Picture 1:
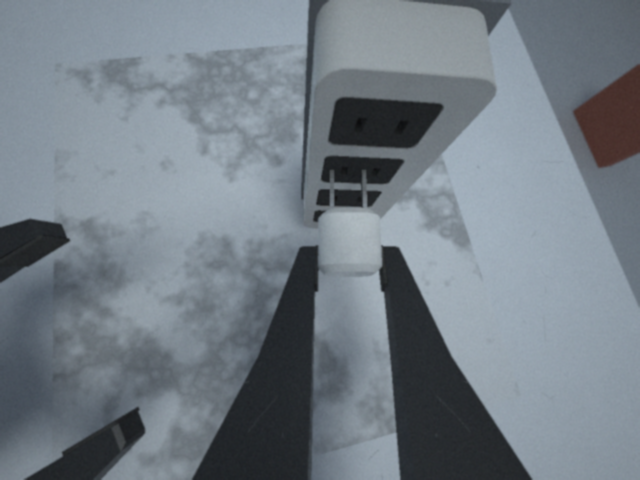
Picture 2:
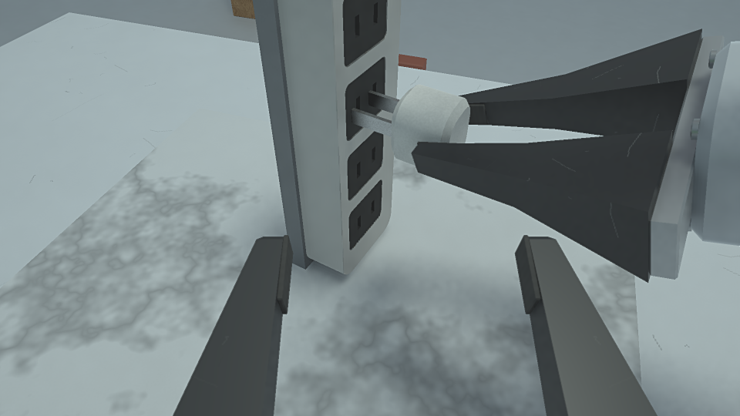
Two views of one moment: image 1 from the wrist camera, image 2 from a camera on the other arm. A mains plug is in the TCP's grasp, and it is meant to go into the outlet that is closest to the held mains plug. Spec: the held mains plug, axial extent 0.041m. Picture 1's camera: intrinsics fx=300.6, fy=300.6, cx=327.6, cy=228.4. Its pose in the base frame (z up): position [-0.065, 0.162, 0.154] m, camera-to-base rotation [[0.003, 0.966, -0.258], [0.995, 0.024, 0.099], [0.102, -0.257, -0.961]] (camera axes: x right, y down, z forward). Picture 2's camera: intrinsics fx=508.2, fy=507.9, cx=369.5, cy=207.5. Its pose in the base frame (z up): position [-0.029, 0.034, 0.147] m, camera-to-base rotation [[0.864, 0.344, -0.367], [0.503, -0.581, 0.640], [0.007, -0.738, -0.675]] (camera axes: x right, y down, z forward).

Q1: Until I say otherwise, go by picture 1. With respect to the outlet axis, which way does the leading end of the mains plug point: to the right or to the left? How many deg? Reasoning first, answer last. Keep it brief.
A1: Leading end at (347, 172)
30 mm back along its center line: (348, 245)
If it were straight, that would be at (349, 245)
The difference has a component of 0.4 px to the left
At about 2.63 px/mm, that's 0.4 / 2.63 = 0.2 mm
Its back end leans asin(0.2 / 30) = 0° that way
Answer: 0°
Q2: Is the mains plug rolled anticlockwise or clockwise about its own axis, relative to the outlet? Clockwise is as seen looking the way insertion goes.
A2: anticlockwise
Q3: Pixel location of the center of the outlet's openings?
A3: (359, 171)
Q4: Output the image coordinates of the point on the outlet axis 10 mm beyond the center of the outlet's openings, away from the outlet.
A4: (360, 194)
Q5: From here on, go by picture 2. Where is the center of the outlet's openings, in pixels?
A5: (366, 98)
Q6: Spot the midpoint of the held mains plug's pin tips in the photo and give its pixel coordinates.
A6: (360, 106)
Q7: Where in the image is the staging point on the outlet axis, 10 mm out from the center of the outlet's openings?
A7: (388, 105)
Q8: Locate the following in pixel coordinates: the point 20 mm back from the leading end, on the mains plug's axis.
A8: (406, 121)
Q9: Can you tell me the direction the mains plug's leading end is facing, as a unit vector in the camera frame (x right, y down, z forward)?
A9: [-0.86, -0.36, 0.35]
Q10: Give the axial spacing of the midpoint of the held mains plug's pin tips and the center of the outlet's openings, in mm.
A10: 0.2
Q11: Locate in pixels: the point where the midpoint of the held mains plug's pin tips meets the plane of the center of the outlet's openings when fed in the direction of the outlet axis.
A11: (360, 106)
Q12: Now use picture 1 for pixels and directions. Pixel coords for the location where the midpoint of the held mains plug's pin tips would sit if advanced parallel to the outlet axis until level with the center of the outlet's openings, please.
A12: (347, 172)
